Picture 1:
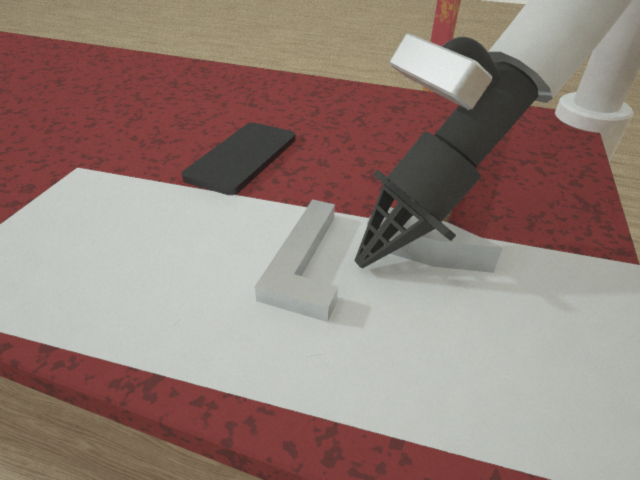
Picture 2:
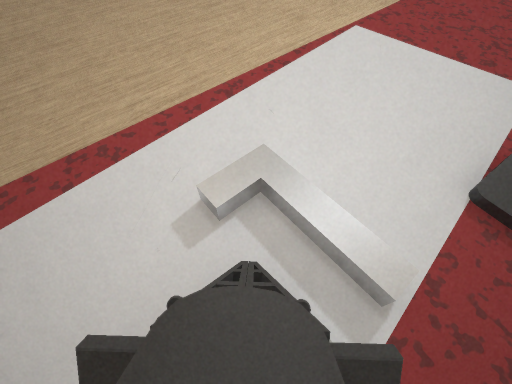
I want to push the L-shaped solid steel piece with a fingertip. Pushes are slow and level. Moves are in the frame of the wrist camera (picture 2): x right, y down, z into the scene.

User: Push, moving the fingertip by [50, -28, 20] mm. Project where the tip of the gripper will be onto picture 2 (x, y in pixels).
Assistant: [327, 211]

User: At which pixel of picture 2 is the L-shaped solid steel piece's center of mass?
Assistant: [293, 207]

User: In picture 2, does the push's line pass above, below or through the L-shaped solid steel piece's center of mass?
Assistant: Below it

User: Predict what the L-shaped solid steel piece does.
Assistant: It slides, and turns counterclockwise by about 20° (seen from above).

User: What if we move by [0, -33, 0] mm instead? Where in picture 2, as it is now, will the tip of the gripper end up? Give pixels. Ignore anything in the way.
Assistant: [248, 205]

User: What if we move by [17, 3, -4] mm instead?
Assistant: [280, 272]
